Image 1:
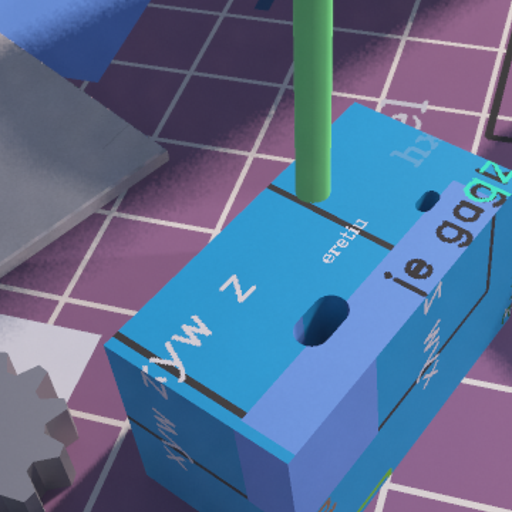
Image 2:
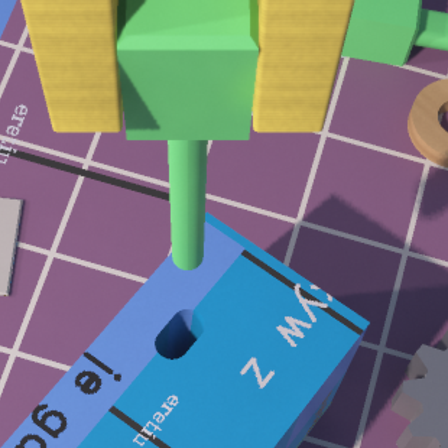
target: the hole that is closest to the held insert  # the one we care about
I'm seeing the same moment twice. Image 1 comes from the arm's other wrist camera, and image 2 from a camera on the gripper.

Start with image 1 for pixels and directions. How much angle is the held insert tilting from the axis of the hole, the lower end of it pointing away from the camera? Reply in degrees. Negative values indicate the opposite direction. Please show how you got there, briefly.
Lower end at (312, 181)
20 mm back along its center line: (312, 70)
If it were straight, that would be at (304, 81)
The difference has a component of 11.7 px away from the camera
At about 4.55 px/mm, that's 11.7 / 4.55 = 2.6 mm
Its tail end leans asin(2.6 / 20) = 7° that way, so its lower end points toward the camera
Answer: -7
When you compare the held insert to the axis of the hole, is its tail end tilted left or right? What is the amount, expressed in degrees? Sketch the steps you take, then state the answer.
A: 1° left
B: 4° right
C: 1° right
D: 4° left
Lower end at (312, 181)
20 mm back along its center line: (312, 70)
If it were straight, that would be at (304, 81)
The difference has a component of 9.7 px right
At about 7.07 px/mm, that's 9.7 / 7.07 = 1.4 mm
Its tail end leans asin(1.4 / 20) = 4° that way, so its lower end points left
Answer: B
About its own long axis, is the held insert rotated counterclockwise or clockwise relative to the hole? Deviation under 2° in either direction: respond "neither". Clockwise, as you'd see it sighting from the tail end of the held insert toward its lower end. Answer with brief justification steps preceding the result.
Across its lower end, its midline runs from (295, 181) to (330, 181)
Matched to the hole, that would run from (299, 174) to (326, 187)
So it's rolled about 37° counterclockwise
Answer: counterclockwise
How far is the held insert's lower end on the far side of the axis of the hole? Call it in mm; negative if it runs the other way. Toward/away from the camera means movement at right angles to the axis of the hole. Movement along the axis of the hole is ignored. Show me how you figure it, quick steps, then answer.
Image 1: lower end at (312, 181), hole at (321, 320)
Image 2: lower end at (187, 240), hole at (180, 334)
Let g be the gap along the axis, d the offset away from image 1's camera, and s the offset to the right in image 1
s ≈ 0.6 mm
In image 1 it looks 21.3 mm out along the axis: 0.61 g + 0.8 d = 21.3
In image 2 it looks 15.9 mm out along the axis: 0.43 g - 0.89 d - 0.16 s = 15.9
Solving: g = 35.8 mm, d = -0.7 mm
Answer: -0.7
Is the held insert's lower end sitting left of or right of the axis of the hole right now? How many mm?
right, 0.6 mm
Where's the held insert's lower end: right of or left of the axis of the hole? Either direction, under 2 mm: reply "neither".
neither
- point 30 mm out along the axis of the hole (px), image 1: (311, 204)
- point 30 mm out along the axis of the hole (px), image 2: (189, 259)
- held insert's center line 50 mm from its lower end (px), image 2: (187, 84)
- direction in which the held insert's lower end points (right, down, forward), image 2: [0.00, 0.22, 0.98]
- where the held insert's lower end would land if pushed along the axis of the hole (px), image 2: (177, 331)
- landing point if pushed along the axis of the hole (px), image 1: (325, 322)
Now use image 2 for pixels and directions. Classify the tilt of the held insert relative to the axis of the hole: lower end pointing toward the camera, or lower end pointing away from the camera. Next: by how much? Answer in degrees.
away, 8°
